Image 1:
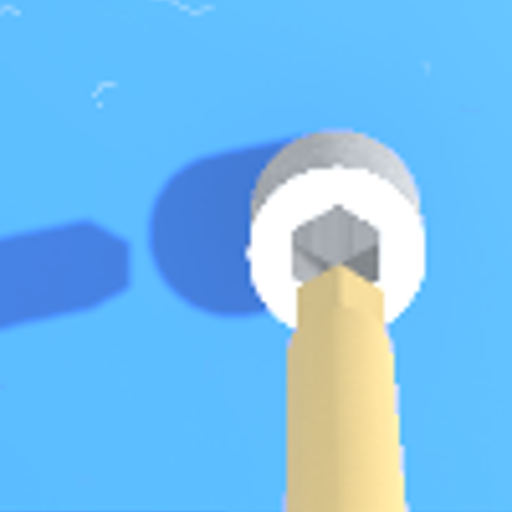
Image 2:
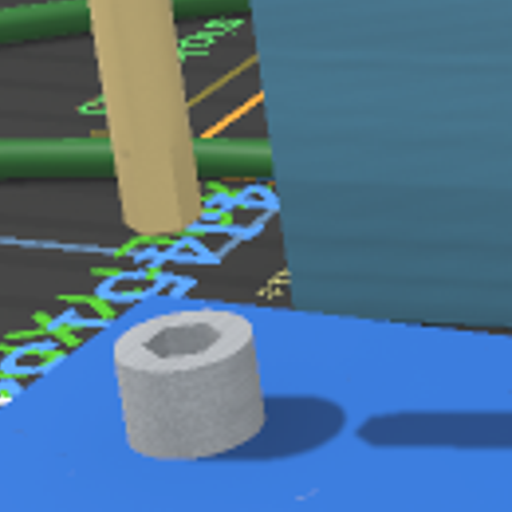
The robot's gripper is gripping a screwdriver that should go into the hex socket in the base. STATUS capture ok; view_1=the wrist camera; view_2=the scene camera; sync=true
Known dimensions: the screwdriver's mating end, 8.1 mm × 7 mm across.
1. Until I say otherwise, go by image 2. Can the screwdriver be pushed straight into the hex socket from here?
Yes. It's lined up and straight, so push it straight in.
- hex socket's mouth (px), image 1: (337, 254)
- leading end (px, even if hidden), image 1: (338, 311)
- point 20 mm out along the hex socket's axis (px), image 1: (340, 339)
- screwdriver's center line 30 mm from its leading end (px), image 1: (343, 460)
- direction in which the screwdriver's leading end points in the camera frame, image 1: [-0.02, -0.52, 0.85]
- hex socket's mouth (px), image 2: (183, 340)
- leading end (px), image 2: (164, 223)
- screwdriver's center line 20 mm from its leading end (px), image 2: (137, 50)
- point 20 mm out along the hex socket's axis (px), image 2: (156, 173)
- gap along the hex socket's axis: 1.41 cm
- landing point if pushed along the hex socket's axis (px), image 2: (183, 340)
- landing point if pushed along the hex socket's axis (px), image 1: (336, 253)
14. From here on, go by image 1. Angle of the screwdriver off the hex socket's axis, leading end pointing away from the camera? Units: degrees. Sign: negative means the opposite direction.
0
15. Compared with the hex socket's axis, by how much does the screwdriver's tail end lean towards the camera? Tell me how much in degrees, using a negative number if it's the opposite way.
0
